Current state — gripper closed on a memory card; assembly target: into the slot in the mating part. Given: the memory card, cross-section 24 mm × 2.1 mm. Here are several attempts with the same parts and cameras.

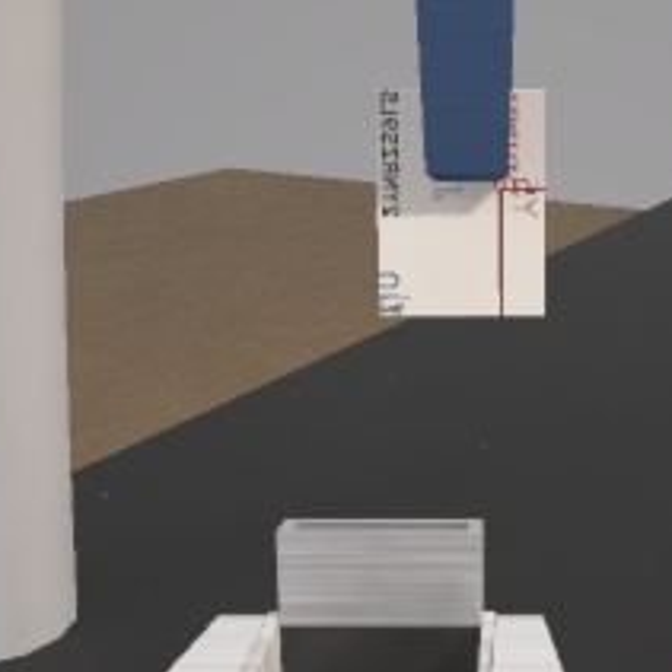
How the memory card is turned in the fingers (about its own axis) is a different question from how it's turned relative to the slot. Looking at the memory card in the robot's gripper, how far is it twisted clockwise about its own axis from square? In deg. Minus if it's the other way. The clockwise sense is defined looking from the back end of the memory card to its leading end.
0
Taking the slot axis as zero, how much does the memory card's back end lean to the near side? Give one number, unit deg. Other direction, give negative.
0
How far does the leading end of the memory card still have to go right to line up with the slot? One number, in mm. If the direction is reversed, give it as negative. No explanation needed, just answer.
-12.4

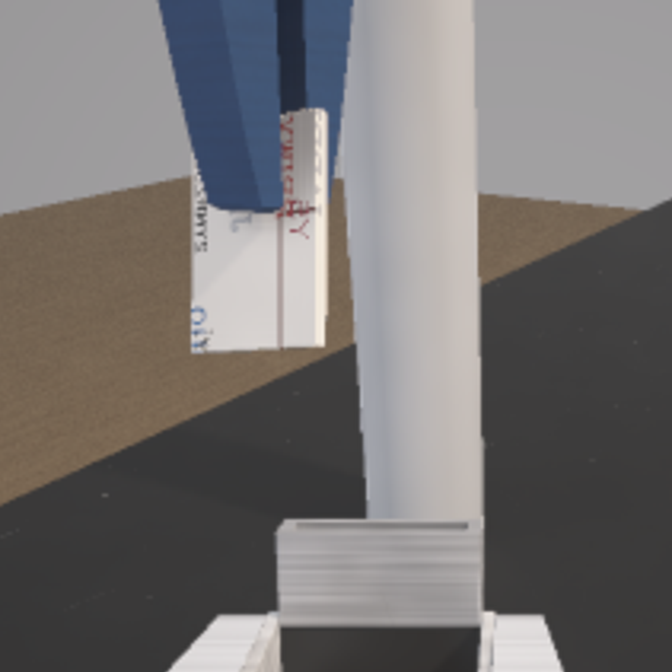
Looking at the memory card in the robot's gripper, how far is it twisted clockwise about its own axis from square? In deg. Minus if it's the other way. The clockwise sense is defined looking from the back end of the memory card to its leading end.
-7
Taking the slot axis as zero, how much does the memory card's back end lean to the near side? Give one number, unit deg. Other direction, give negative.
-12
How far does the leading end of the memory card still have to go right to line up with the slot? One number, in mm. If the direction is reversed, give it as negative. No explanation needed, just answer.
16.6

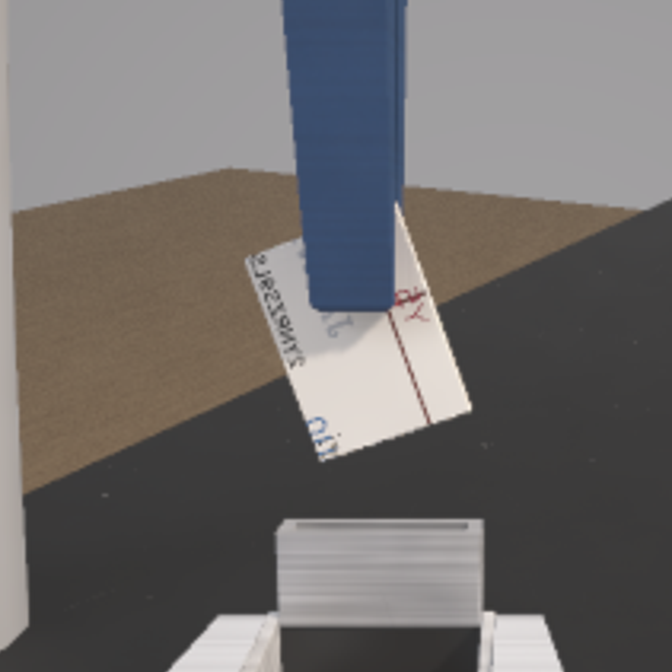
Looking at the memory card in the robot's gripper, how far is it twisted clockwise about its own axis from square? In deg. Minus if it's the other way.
7
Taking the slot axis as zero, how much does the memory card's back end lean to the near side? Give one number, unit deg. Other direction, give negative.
-7
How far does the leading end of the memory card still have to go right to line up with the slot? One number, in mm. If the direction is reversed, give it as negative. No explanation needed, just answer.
-2.5

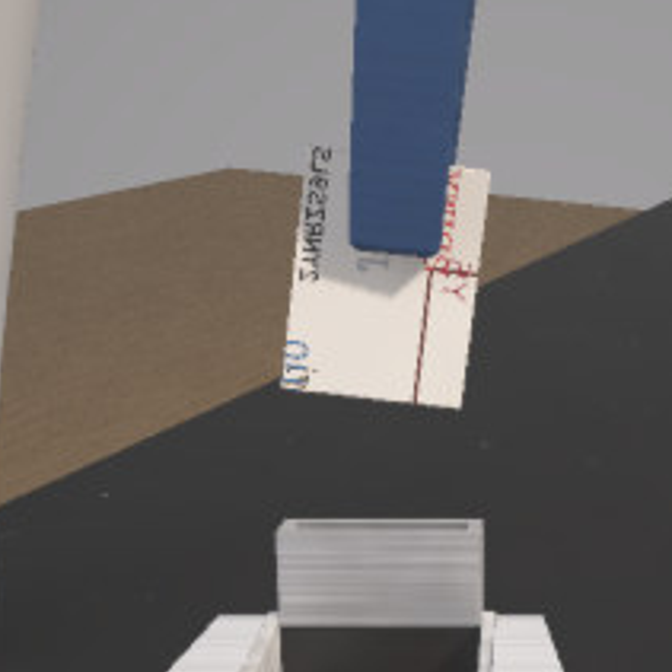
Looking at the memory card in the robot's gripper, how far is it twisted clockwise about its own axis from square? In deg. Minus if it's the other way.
-7
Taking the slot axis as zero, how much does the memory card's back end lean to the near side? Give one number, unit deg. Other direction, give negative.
-2
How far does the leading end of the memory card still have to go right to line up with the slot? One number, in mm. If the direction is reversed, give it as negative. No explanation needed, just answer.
0.8

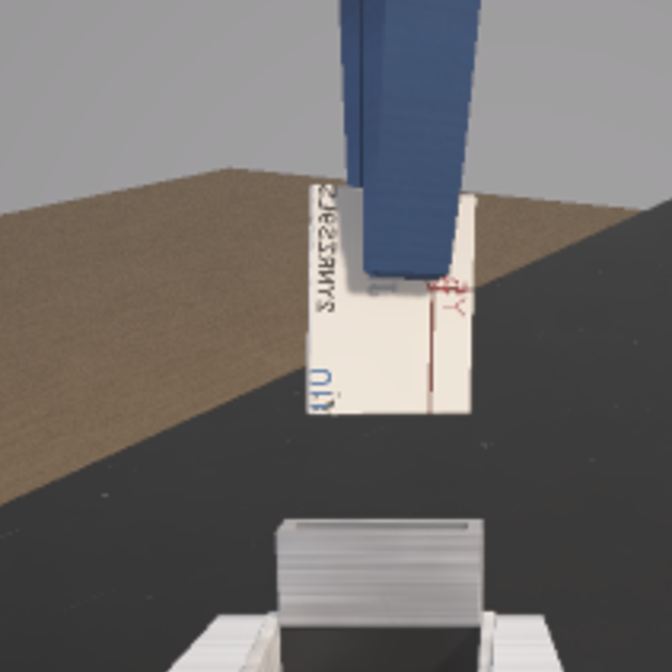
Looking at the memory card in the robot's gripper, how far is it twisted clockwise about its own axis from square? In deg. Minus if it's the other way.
0
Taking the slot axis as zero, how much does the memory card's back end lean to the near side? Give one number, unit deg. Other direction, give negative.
-5
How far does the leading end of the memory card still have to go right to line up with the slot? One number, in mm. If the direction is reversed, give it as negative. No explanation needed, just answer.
-1.7

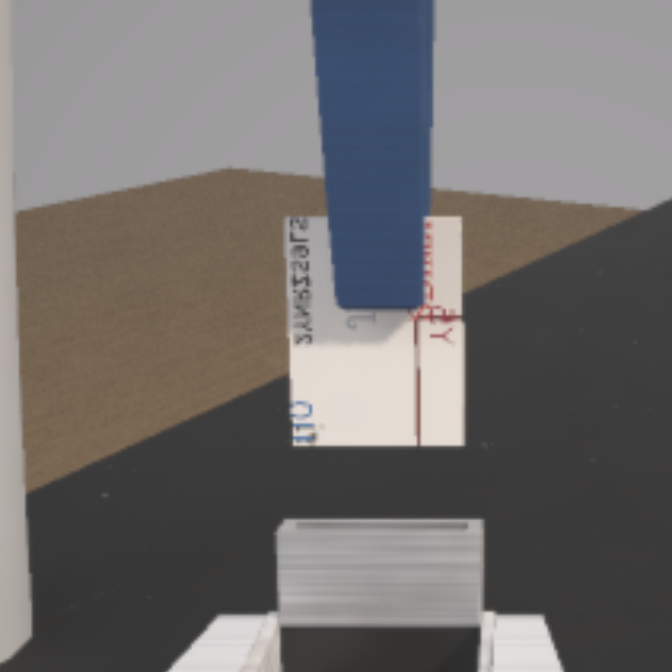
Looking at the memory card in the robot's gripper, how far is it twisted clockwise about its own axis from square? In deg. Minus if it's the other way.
0
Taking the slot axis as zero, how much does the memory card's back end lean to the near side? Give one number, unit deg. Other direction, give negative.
0
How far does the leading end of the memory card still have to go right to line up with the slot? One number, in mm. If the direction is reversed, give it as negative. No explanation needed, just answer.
0.0

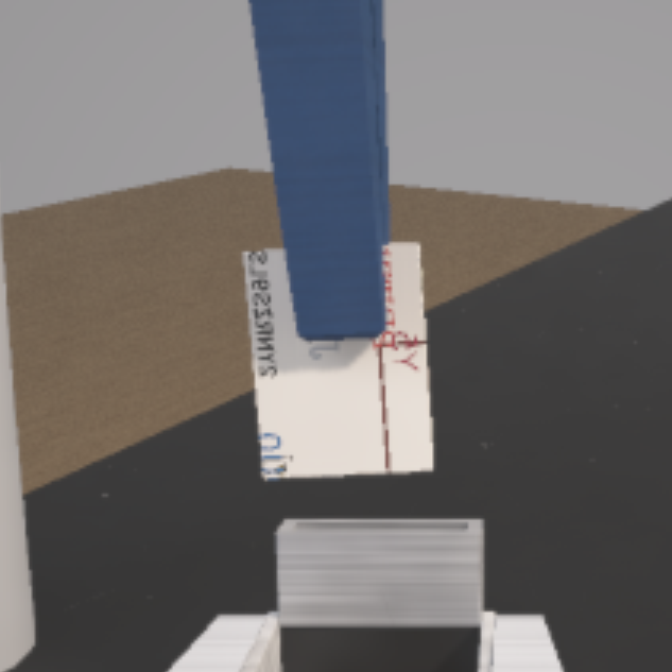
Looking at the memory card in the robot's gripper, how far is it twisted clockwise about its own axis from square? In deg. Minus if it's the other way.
0
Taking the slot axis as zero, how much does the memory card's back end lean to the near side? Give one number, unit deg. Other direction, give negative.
-2
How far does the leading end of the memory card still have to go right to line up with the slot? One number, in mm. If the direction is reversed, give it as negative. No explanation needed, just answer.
4.3

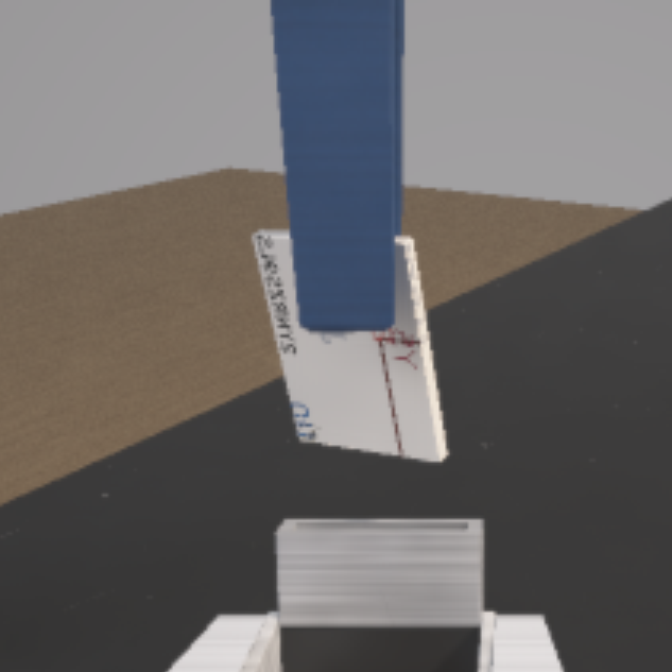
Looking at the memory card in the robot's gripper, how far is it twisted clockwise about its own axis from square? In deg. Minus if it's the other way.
31
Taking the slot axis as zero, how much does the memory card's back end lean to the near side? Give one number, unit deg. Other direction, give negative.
16
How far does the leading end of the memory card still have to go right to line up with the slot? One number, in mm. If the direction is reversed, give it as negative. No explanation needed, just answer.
1.1
